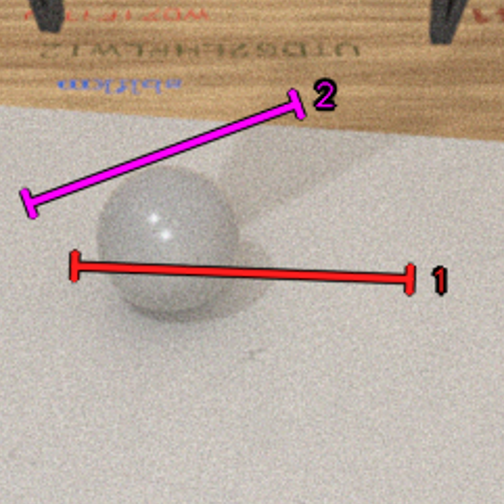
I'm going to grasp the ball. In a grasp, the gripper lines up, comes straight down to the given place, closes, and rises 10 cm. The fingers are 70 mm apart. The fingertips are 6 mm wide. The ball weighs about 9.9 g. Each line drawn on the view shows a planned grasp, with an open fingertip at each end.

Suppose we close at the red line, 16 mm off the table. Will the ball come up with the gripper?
No.
